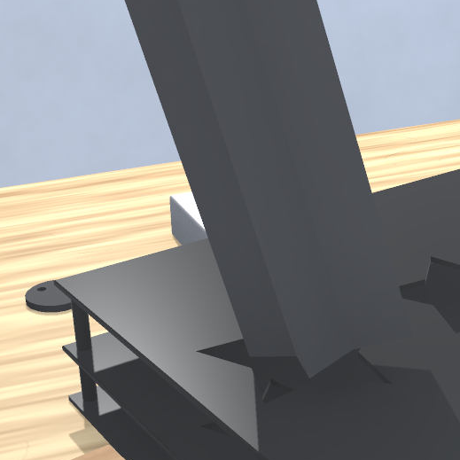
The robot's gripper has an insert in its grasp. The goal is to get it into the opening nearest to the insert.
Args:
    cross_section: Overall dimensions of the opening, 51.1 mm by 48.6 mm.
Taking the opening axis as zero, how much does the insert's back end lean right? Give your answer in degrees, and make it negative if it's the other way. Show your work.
Tip at [334, 334]
50 mm back along its center line: [274, 142]
If it were straight, that would be at [337, 135]
The difference has a component of 63.8 px left
At about 4.49 px/mm, that's 63.8 / 4.49 = 14.2 mm
Its back end leans asin(14.2 / 50) = 16° that way, so its tip points right
Answer: -16

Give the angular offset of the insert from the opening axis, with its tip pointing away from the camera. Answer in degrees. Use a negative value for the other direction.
-4

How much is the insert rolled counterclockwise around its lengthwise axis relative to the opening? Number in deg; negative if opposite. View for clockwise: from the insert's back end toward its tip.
1

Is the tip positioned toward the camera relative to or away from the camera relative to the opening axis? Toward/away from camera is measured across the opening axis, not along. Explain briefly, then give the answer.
Tip at [334, 334], opening at [299, 351]
Gap along the axis ≈ 8.8 mm
Pushed straight in, it lands at [334, 365]
Its miss has a component of 13.1 px toward the camera
Scale that way ≈ 1.92 px/mm
Offset = 13.1 / 1.92 = 6.8 mm
Answer: toward

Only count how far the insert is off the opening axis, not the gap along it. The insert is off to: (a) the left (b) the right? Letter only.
b
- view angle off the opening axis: 61 deg
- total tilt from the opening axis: 17 deg
